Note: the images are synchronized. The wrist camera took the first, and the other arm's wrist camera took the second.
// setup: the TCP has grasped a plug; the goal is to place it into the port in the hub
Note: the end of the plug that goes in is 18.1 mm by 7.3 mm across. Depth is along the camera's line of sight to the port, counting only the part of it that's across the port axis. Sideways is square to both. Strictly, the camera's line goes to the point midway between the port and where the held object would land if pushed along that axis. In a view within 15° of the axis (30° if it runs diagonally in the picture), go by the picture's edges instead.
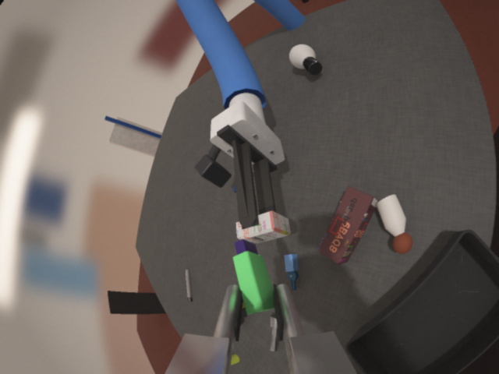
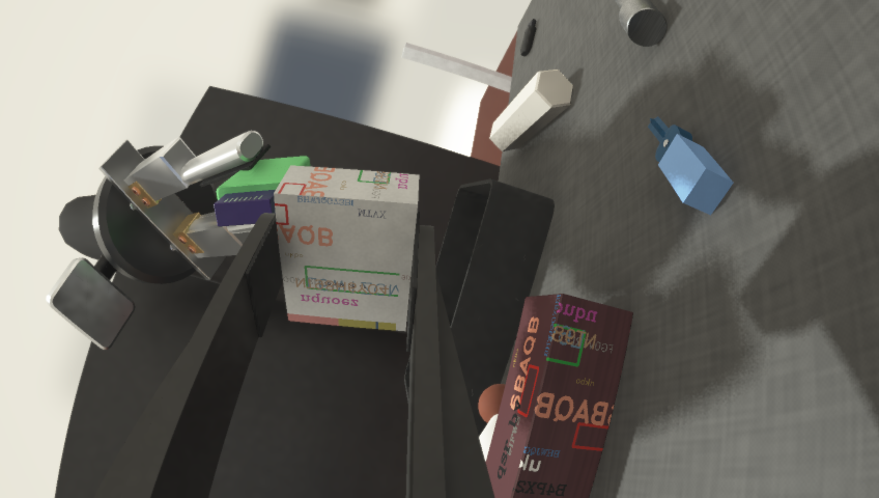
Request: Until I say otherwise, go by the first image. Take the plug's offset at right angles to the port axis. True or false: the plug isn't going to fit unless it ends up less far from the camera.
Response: False
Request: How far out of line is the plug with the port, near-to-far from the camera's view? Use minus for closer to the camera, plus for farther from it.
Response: -31.5 mm
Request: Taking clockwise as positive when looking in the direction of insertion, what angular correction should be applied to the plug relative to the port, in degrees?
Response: -7°
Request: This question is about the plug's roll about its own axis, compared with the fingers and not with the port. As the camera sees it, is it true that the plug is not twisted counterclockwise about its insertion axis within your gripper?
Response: No
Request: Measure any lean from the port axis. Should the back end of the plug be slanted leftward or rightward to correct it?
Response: It should be slanted leftward.
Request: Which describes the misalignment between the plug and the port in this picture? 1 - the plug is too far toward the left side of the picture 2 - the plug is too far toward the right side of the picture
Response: 1
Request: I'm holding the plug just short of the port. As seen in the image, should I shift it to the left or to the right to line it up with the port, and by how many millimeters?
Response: To the right, 12.6 mm
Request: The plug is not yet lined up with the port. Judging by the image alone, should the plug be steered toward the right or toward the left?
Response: Toward the right
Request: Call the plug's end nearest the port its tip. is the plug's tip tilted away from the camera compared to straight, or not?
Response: yes
